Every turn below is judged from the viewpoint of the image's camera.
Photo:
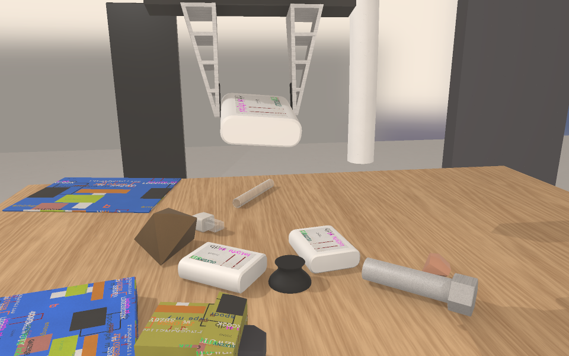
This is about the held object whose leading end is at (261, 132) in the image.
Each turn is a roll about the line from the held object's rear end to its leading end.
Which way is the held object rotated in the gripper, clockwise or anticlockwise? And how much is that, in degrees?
5° clockwise
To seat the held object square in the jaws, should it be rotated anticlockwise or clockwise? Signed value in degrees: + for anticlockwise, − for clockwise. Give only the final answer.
5
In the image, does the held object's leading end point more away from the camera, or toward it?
Toward
